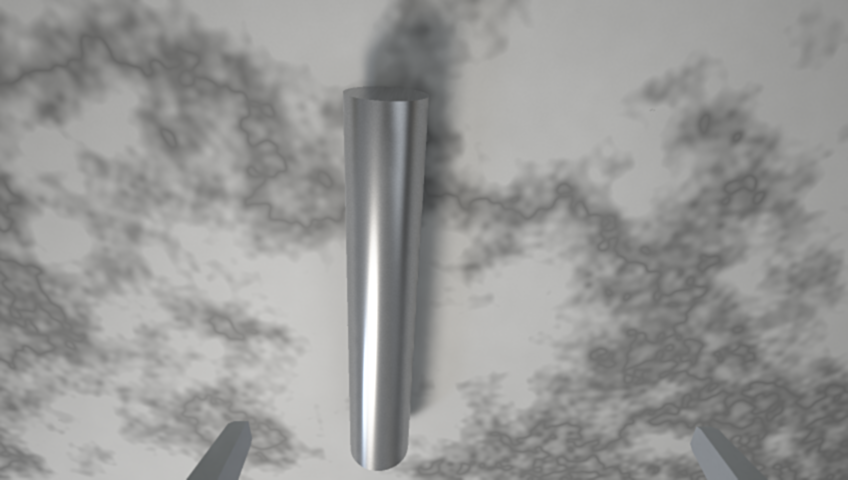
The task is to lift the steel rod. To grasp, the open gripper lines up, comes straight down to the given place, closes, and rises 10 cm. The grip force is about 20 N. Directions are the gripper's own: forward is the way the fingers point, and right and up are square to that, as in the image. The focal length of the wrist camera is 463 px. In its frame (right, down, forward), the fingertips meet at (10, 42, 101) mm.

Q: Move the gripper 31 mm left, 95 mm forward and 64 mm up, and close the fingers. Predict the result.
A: The fingers miss it, and close on air.

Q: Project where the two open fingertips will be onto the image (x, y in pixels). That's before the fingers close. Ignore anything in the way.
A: (226, 66) and (509, 68)
